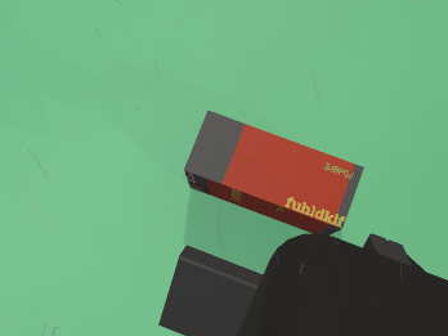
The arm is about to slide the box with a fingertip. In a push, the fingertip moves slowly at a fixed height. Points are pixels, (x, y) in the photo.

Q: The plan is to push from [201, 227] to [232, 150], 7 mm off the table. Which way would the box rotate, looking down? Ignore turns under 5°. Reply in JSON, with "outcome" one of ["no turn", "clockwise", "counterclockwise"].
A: {"outcome": "clockwise"}

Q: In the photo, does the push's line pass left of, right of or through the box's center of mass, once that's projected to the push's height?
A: Left of it

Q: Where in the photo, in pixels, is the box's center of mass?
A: [270, 178]

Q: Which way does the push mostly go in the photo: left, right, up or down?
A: up
